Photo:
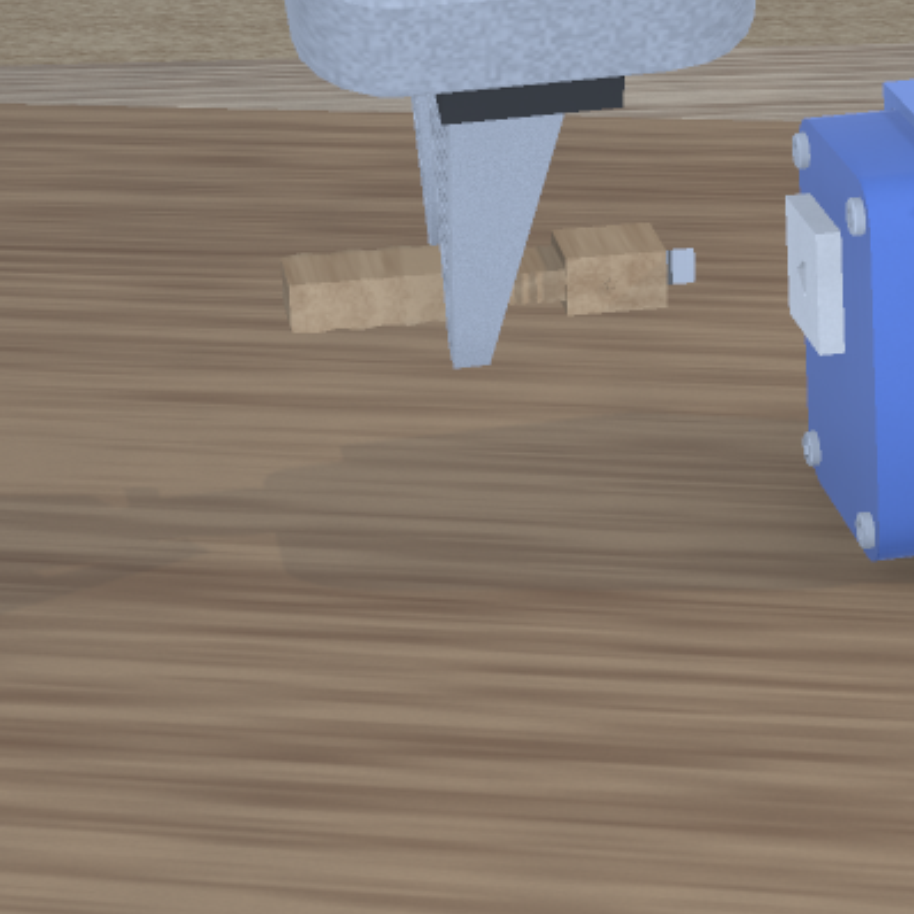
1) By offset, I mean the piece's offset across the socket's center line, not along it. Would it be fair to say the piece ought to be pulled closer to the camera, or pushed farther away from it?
pulled

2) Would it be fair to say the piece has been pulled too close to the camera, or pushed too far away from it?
pushed

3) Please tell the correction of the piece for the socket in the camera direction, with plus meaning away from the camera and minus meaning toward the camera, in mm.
-9.6 mm

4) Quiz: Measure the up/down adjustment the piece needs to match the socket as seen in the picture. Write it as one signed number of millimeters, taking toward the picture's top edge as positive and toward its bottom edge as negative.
-3.9 mm

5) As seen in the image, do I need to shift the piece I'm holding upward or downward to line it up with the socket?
downward
